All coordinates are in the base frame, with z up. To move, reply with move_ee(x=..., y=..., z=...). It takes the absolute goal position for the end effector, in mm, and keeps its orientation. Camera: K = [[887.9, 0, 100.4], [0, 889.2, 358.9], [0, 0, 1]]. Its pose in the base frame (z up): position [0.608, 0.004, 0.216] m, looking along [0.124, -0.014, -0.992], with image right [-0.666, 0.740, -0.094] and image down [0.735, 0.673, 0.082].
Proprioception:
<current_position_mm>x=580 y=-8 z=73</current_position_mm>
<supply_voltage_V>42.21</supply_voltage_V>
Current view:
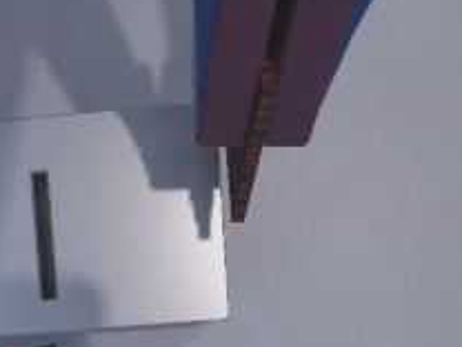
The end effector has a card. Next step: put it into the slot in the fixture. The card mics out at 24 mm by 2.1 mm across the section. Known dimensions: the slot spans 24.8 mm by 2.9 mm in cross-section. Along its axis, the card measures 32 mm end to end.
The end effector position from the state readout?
x=580 y=-8 z=73
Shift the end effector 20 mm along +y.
move_ee(x=580, y=12, z=73)
